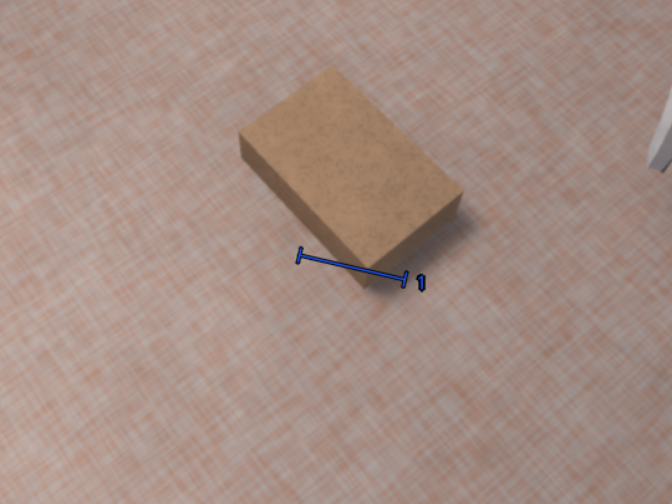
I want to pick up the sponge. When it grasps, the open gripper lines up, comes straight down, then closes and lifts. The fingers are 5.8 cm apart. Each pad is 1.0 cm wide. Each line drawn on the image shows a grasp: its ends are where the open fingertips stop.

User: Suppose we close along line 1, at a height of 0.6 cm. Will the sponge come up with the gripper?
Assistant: No
